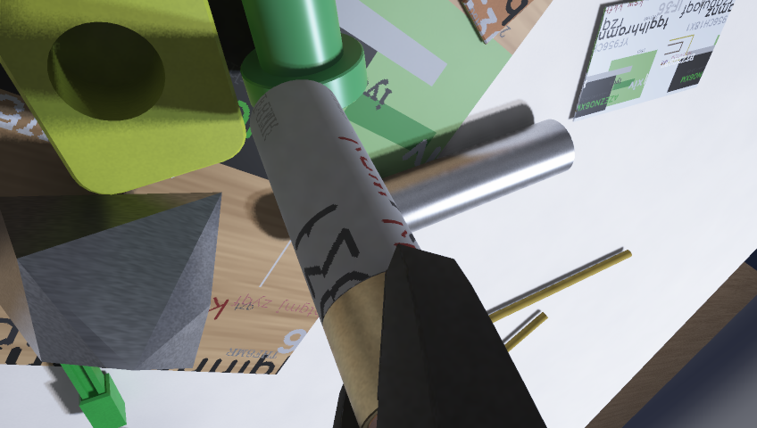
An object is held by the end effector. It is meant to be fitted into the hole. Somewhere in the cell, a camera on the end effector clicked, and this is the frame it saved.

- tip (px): (295, 118)
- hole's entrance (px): (109, 74)
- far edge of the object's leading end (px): (304, 149)
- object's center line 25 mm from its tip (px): (330, 193)
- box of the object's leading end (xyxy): [249, 78, 338, 152]
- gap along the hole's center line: 15.1 mm
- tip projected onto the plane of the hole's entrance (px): (276, 90)
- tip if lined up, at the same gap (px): (113, 105)
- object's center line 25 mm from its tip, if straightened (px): (334, 176)
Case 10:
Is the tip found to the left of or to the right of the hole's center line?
right
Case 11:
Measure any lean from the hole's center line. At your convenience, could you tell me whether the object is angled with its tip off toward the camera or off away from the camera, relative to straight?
Toward
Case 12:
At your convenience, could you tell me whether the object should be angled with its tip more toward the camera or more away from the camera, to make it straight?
Away
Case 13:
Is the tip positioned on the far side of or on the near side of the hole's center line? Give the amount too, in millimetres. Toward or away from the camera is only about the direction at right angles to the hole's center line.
16.1 mm to the far side
